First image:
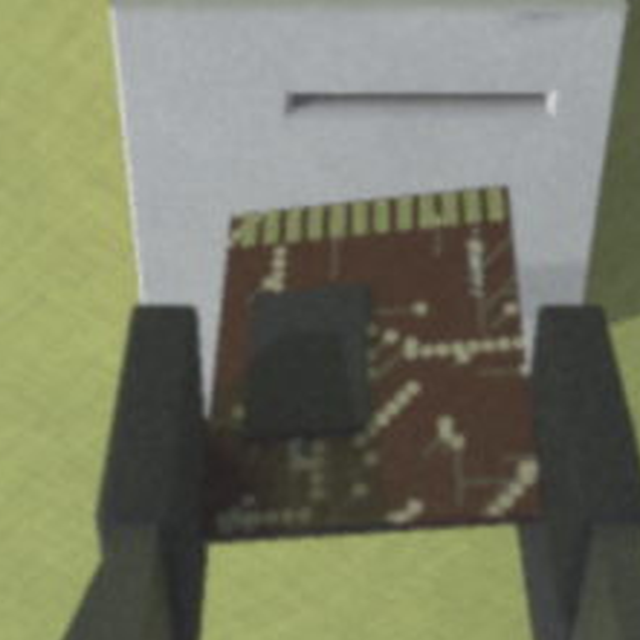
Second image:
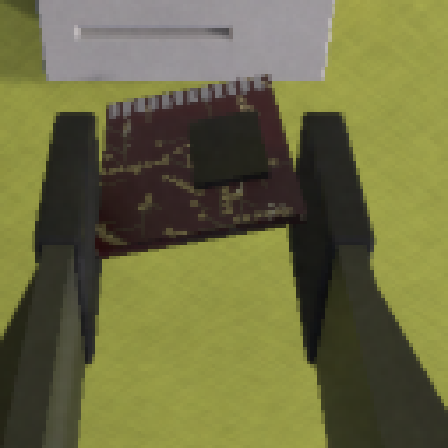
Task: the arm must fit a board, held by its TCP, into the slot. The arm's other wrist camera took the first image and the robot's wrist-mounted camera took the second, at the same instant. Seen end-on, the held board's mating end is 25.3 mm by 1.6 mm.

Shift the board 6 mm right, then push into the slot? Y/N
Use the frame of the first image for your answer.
No. Tilt the board's rear end 2.7 degrees right and 9.6 degrees to the near side, pivoting on its leading end. Twist it 11.3 degrees clockwise, as seen from its rear end. Then make that move, and slide it straight in.

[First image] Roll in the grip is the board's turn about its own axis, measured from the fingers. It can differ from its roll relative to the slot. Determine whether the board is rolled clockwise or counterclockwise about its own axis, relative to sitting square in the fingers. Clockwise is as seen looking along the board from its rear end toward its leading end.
counterclockwise
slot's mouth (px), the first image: (420, 104)
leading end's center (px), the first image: (368, 203)
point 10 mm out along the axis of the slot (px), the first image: (427, 167)
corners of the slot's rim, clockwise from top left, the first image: (291, 96), (550, 96), (548, 112), (292, 112)
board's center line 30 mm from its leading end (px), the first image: (366, 522)
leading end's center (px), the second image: (188, 92)
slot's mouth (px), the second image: (153, 34)
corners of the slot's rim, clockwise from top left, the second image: (78, 29), (229, 29), (229, 38), (78, 38)
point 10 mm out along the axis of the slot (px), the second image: (152, 73)
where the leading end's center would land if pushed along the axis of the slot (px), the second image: (187, 32)
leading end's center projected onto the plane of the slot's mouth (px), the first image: (364, 107)
